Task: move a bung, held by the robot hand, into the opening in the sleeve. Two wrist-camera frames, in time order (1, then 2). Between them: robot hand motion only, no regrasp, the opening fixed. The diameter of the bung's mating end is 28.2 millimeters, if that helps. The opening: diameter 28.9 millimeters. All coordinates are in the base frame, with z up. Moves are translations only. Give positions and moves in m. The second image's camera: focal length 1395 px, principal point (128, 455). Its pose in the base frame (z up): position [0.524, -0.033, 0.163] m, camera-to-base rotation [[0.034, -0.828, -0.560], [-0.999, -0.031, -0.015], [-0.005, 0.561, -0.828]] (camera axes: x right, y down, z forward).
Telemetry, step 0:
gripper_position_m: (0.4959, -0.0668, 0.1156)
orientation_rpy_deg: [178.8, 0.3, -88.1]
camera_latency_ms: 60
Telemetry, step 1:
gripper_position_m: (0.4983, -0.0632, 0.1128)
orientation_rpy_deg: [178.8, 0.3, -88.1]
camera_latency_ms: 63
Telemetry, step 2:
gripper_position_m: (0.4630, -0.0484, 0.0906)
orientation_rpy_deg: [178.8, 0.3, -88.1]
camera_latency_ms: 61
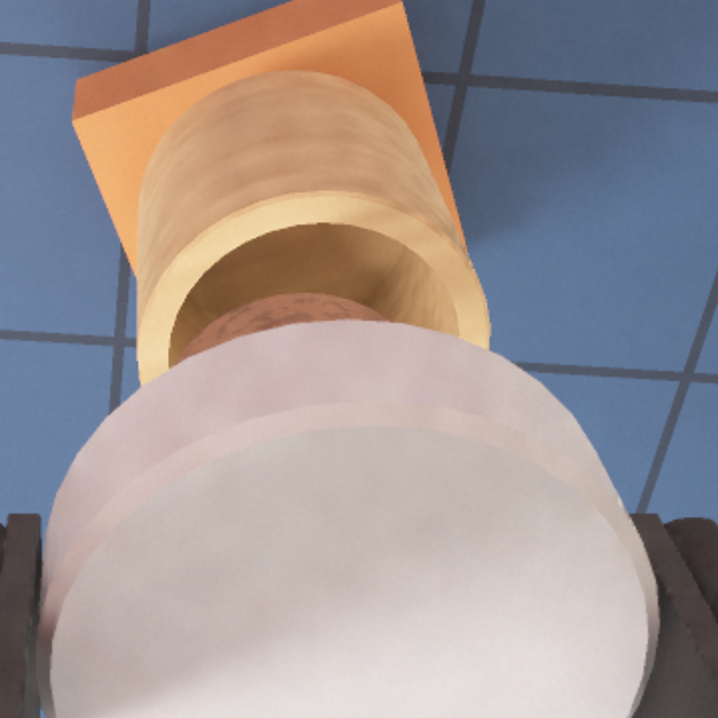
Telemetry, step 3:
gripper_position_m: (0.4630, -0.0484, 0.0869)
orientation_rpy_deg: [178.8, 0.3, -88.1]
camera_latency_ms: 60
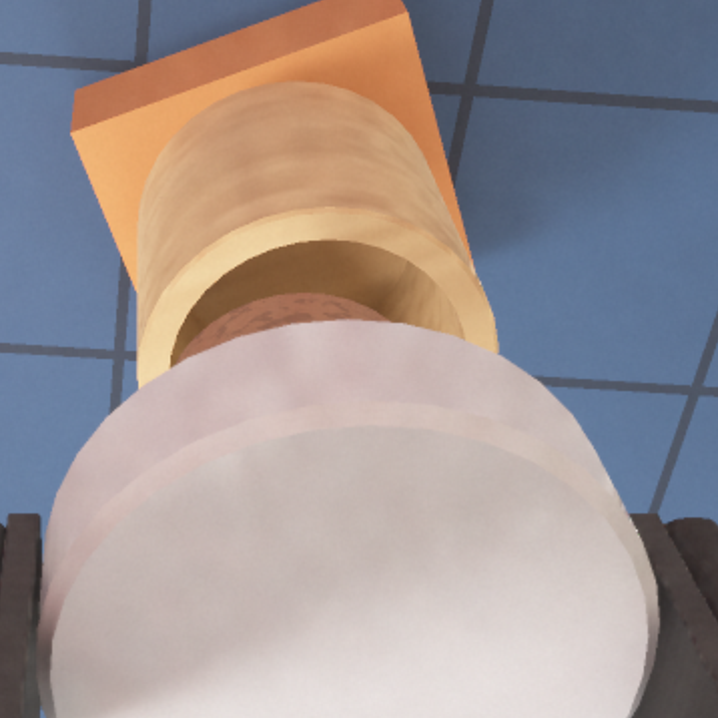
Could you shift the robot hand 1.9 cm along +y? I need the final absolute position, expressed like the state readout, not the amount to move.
(0.4630, -0.0294, 0.0869)
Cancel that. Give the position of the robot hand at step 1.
(0.4983, -0.0632, 0.1128)
